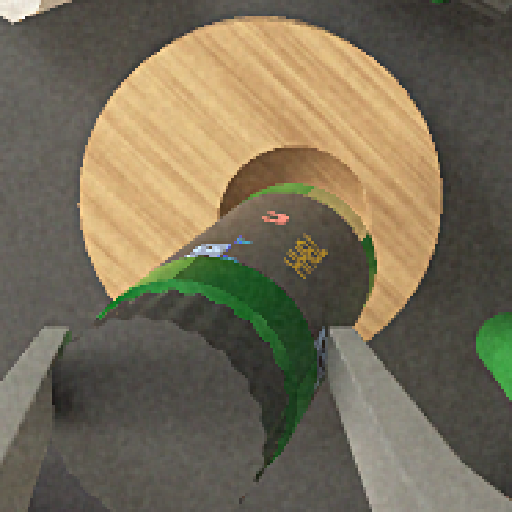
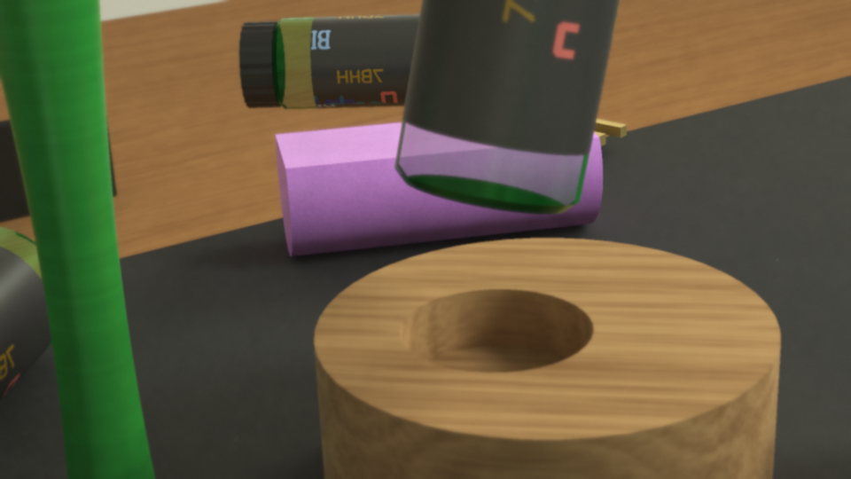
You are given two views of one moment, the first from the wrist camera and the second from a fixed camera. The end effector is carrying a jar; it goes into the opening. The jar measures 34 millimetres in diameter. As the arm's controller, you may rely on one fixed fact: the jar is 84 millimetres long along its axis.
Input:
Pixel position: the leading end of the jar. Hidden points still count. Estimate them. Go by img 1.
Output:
[298, 260]

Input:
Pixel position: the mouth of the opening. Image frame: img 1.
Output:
[294, 221]

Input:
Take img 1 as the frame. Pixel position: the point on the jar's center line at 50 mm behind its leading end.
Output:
[227, 341]

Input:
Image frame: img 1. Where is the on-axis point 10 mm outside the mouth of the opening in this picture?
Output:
[296, 231]

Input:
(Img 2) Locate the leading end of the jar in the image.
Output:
[485, 193]

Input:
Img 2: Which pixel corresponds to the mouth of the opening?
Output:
[496, 328]

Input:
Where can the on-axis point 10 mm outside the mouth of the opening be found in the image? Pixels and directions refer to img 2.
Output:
[495, 279]

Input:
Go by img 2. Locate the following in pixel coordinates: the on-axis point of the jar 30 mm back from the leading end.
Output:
[515, 28]

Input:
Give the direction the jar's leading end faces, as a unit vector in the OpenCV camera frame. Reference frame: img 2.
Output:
[-0.17, 0.96, 0.20]

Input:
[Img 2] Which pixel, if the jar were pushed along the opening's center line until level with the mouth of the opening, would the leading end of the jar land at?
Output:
[488, 324]

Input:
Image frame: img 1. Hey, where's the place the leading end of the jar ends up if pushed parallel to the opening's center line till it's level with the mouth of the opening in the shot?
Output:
[294, 230]

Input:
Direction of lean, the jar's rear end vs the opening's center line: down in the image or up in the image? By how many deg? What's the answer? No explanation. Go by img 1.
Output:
Down, 1 degree

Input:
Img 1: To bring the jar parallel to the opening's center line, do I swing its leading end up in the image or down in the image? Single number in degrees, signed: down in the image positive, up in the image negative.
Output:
1

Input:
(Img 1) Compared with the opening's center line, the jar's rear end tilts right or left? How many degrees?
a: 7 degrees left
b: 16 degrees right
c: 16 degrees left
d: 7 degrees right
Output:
c

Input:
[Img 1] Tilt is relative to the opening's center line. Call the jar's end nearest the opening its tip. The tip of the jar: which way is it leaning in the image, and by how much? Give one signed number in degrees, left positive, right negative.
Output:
-16°

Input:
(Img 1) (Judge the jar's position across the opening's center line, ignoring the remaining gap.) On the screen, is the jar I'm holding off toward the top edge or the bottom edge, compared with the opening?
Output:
bottom
